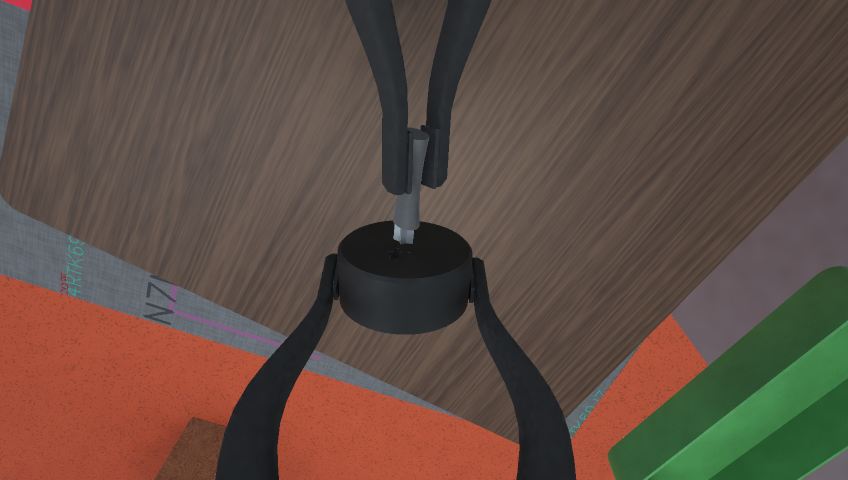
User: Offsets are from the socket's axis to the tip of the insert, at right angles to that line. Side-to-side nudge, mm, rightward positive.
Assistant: -2 mm
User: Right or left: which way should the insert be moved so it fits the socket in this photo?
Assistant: left
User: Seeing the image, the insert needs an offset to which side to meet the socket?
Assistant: The left
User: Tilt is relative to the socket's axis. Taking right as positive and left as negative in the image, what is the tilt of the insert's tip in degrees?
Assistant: -3.5°
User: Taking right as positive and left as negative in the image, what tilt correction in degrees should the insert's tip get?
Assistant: 3.5°
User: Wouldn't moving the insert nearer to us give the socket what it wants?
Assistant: No
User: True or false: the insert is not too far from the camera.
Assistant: True
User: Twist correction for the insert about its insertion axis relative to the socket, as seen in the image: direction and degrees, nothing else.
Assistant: clockwise 16.2°
